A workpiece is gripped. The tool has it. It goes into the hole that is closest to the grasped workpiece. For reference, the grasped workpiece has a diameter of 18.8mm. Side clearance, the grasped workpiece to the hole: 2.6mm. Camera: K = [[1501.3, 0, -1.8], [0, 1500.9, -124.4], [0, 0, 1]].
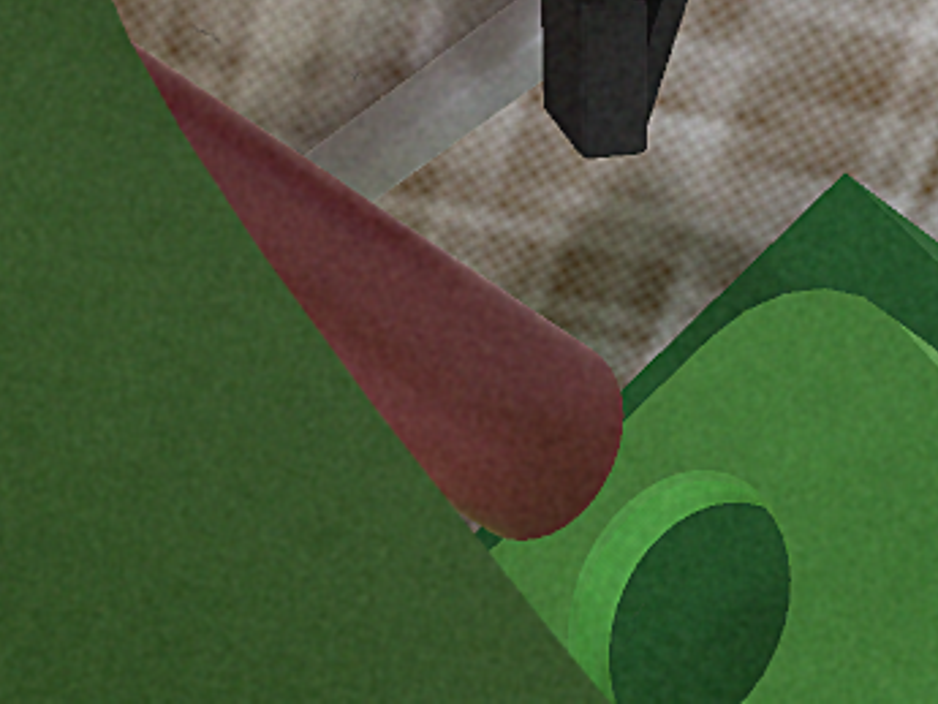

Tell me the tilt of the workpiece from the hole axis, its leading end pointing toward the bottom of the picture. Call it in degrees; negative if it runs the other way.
-2

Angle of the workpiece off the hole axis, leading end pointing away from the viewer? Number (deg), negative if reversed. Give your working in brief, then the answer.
If it were straight, the workpiece would be seen about 56° from end-on
It's seen about 49° from end-on
Its tail end leans 56 - 49 = 7° toward the viewer, so its leading end points away from the viewer
So: 7

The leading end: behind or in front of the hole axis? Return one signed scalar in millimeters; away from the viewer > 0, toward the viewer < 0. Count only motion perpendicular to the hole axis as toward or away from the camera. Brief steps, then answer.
Leading end at (538, 437), hole at (672, 600)
Gap along the axis ≈ 17.8 mm
Pushed straight in, it lands at (684, 539)
Its miss has a component of 20.5 px away from the viewer
Scale that way ≈ 8.17 px/mm
Offset = 20.5 / 8.17 = 2.5 mm
So: 2.5

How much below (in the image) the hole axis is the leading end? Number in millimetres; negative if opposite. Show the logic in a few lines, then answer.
Leading end at (538, 437), hole at (672, 600)
Gap along the axis ≈ 17.8 mm
Pushed straight in, it lands at (684, 539)
Its miss has a component of 57.4 px toward the top of the picture
Scale that way ≈ 11.03 px/mm
Offset = 57.4 / 11.03 = 5.2 mm
So: -5.2

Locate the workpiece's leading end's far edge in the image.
(478, 399)

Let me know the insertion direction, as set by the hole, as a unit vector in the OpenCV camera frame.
[0.81, 0.58, 0.12]

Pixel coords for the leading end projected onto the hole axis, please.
(522, 497)

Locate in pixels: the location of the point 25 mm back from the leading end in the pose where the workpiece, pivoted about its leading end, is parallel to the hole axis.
(324, 288)
